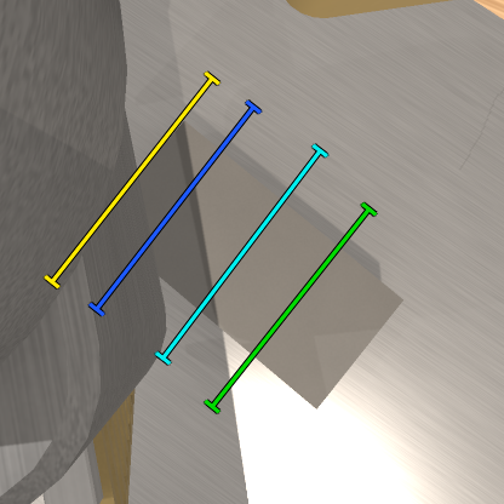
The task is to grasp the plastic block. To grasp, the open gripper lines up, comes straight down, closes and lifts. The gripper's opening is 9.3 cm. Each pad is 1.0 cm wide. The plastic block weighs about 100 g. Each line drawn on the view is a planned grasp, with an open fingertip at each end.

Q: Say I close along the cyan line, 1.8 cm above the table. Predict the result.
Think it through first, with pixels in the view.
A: Open fingertips: (163, 358) and (320, 150)
Way in: clear.
The fingers overlap it by 0.6 cm from their tips.
Width at the pads: 4.7 cm
Once gripped, the pads press on it head-on.
Weight: about 100 g
Center of mass: (247, 262), 0.4 cm horizontally from the middle of where it's gripped
The pads can hold that.
Answer: It's held firmly, and lifts cleanly.
